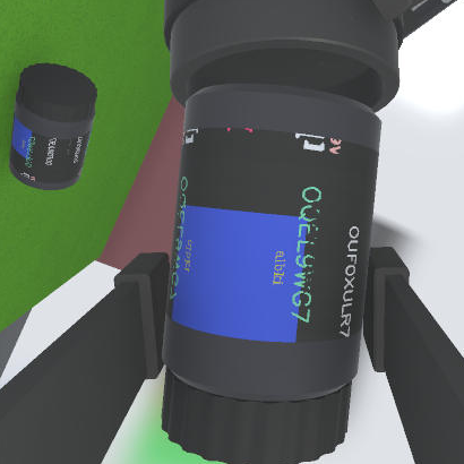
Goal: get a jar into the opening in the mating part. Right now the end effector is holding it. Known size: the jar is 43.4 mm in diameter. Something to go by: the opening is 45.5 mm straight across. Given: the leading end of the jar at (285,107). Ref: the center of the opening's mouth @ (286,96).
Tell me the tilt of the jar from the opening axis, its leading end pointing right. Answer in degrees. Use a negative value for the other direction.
7
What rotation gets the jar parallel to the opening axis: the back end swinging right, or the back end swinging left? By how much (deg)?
Right, 7°
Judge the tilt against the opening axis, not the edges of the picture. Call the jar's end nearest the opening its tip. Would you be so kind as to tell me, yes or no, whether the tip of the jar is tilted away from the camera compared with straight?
No
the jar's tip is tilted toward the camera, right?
yes
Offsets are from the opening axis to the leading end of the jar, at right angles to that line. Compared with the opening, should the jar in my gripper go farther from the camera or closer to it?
It should go farther from the camera.
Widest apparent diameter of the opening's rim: 198 px
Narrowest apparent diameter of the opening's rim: 80 px
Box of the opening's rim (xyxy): [186, 47, 384, 128]
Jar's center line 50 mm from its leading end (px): (264,328)
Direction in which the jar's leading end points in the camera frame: [0.10, -1.00, 0.00]
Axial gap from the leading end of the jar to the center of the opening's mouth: 0.0042 m
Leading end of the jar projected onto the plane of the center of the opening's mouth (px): (285,90)
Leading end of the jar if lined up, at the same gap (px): (286,113)
